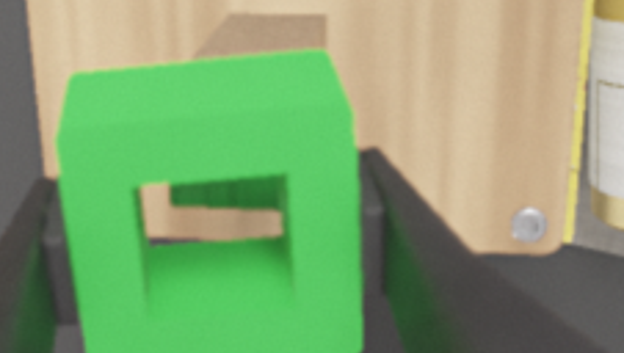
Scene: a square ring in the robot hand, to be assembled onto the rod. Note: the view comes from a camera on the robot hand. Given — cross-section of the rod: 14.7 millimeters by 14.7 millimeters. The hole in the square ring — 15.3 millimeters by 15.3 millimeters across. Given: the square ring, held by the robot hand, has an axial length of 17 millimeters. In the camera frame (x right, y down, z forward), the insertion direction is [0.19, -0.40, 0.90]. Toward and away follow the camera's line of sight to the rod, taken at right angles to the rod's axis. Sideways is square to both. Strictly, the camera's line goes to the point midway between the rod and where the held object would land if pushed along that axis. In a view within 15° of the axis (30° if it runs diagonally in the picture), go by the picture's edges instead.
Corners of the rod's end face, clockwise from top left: (162, 92), (285, 94), (287, 212), (169, 207)
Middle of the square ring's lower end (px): (209, 180)
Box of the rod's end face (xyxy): [162, 92, 287, 212]
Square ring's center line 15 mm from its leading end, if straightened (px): (178, 233)
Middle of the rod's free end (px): (225, 152)
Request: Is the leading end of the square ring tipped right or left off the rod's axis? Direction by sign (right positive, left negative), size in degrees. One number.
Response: -14
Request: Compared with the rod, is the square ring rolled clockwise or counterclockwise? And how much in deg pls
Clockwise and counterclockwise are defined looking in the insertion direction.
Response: Counterclockwise, 2 degrees
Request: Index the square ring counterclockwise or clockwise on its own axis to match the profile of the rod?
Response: Clockwise
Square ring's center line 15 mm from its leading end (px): (215, 241)
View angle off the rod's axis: 23 degrees
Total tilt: 14 degrees
